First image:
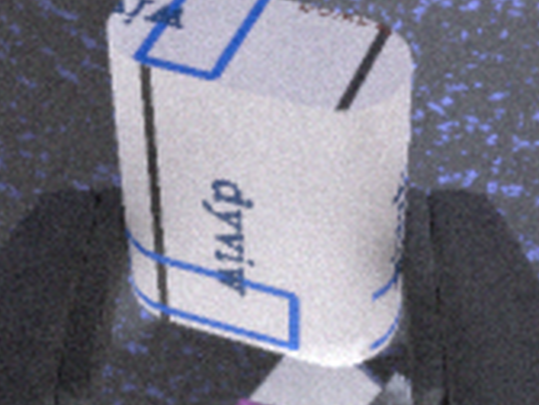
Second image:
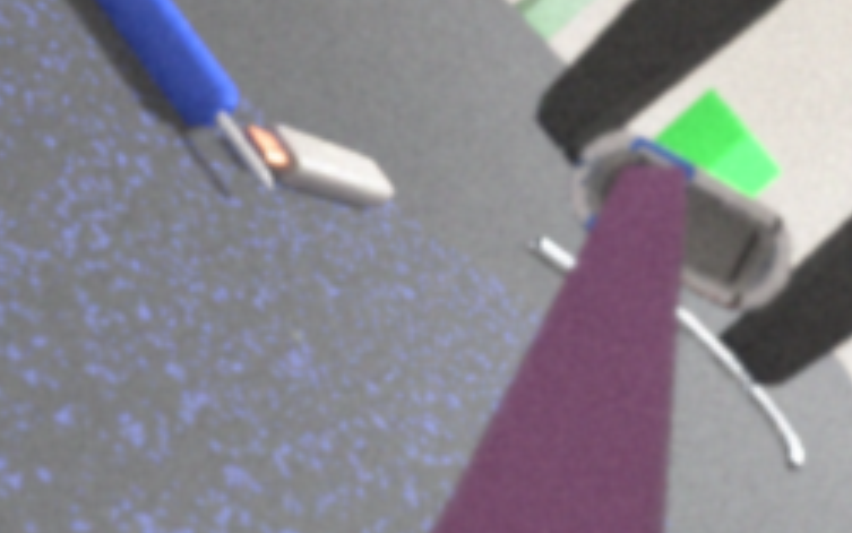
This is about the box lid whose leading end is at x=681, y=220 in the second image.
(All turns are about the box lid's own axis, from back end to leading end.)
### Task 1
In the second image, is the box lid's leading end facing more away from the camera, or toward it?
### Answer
Toward

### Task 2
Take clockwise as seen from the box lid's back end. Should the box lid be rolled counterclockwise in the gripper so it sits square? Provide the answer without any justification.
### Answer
Yes

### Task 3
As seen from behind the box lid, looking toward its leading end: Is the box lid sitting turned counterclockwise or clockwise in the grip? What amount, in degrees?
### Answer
Clockwise, 21 degrees

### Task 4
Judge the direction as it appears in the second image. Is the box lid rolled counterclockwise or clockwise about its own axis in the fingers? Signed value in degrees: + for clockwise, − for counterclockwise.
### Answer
-21

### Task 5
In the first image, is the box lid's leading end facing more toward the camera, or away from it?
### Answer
Away

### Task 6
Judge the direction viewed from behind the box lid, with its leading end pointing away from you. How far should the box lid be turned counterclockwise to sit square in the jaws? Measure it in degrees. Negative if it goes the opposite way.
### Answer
21
